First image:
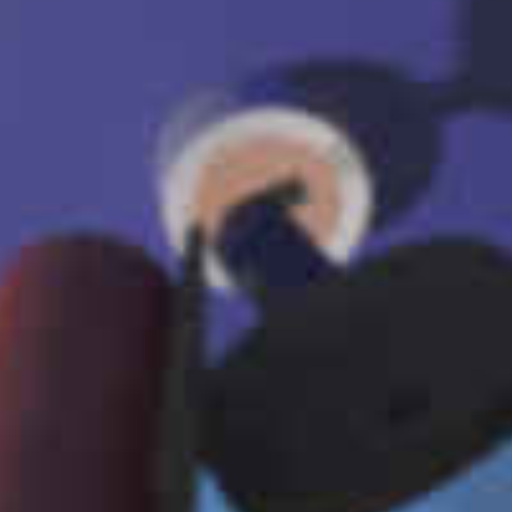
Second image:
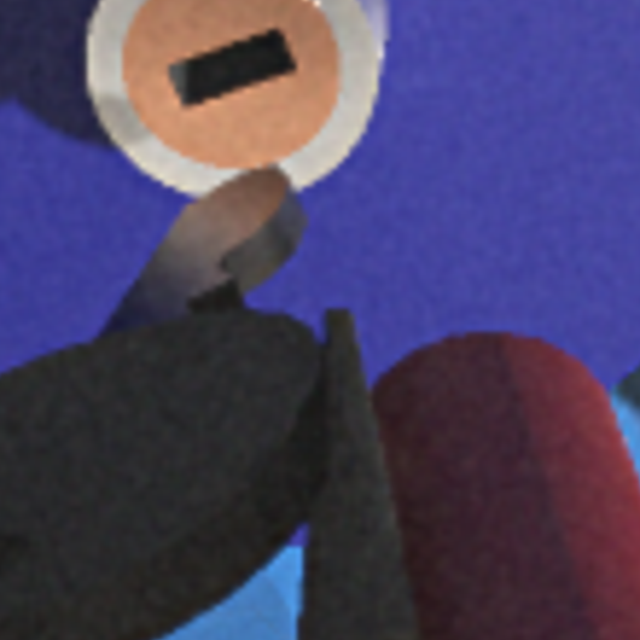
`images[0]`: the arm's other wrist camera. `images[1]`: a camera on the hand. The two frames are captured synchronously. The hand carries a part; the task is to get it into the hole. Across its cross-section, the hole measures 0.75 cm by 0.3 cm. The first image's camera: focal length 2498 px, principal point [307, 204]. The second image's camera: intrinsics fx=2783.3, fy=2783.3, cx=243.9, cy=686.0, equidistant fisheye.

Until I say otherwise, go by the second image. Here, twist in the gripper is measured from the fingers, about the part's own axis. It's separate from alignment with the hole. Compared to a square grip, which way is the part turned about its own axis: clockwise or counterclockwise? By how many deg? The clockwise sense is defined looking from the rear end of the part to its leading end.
28 degrees counterclockwise
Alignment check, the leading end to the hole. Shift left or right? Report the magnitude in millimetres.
3.8 mm left
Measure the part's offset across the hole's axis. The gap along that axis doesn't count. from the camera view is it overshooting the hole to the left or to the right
to the right
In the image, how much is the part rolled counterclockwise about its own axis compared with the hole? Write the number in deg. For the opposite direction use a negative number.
0
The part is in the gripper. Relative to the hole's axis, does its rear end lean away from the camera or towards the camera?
Away
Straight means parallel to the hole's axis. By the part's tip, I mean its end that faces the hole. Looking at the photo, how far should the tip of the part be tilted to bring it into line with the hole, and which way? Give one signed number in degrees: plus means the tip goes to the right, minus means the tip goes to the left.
-10°
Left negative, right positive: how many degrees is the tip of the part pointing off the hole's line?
10°
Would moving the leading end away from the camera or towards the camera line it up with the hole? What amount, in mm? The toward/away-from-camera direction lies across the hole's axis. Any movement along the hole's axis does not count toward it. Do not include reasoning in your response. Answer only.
2.4 mm towards
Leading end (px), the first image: [239, 225]
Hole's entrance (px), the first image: [266, 204]
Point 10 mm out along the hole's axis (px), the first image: [279, 256]
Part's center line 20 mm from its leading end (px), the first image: [317, 316]
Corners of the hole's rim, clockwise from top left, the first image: [219, 209], [298, 171], [313, 199], [235, 237]
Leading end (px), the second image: [266, 188]
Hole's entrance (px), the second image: [231, 68]
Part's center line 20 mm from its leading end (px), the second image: [150, 367]
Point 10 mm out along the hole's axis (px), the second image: [211, 132]
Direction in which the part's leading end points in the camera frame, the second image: [0.30, -0.60, 0.74]
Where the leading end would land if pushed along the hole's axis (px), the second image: [283, 120]
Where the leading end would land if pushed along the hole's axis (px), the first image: [227, 173]
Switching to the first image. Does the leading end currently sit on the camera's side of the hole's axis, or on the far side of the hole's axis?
Camera's side
